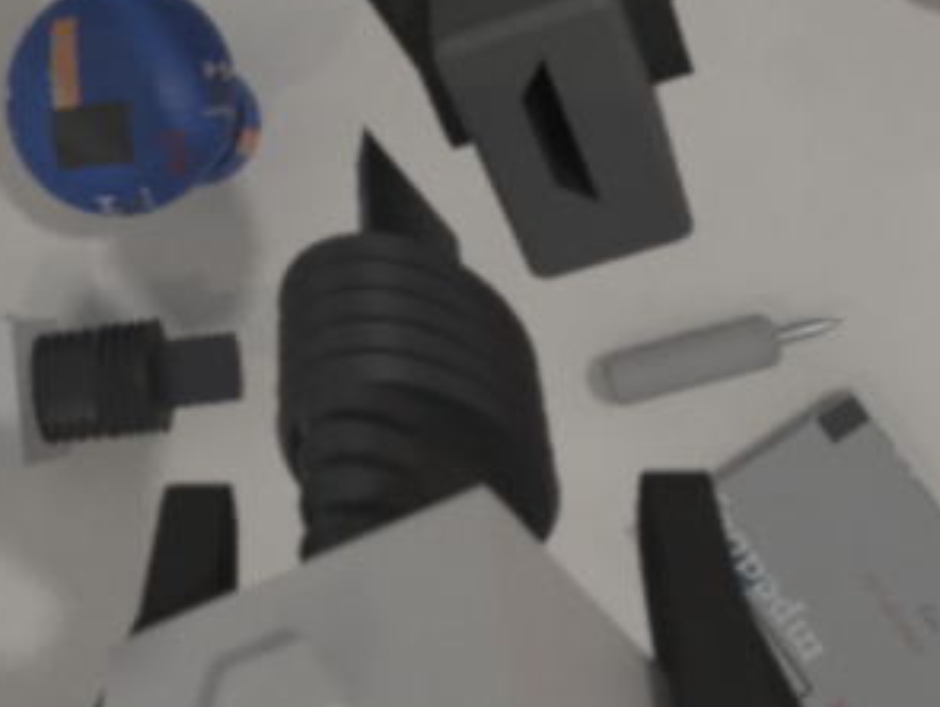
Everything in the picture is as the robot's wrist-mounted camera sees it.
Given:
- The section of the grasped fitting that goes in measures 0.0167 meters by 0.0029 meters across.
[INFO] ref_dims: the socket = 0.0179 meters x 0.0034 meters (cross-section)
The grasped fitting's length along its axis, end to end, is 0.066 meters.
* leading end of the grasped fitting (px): (399, 188)
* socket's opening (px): (555, 137)
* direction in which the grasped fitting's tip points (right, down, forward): [-0.05, -0.64, 0.77]
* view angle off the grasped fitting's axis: 40.3°
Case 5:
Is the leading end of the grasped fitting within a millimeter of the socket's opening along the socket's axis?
yes
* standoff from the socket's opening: 0.5 mm
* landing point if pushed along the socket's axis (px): (399, 184)
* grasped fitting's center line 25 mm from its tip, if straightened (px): (404, 384)
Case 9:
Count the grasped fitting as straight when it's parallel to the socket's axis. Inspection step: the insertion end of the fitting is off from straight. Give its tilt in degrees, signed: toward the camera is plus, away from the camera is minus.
2.0°
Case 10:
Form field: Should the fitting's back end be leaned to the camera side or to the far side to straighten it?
The back end should be leaned 2.0° to the camera side.
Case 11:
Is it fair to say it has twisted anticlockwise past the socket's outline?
Yes
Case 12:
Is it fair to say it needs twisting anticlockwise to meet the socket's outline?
No
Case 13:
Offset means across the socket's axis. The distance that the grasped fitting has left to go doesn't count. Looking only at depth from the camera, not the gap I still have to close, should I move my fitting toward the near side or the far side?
Toward the near side.
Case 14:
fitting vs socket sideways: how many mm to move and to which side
14.6 mm, right
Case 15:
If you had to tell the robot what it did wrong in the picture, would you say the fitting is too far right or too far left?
I'd say it's too far left.
